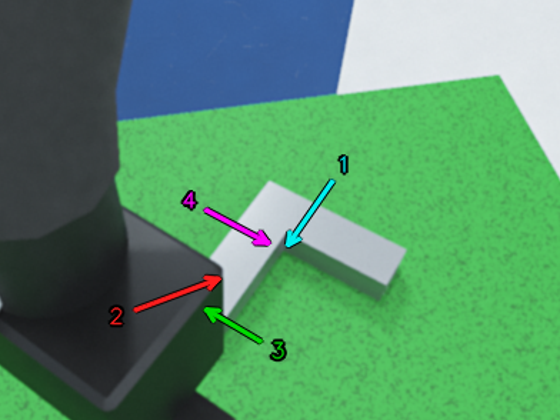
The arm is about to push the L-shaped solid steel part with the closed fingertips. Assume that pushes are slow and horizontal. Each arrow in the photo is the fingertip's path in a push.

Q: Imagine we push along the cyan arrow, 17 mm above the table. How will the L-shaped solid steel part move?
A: It slides along with almost no turn.
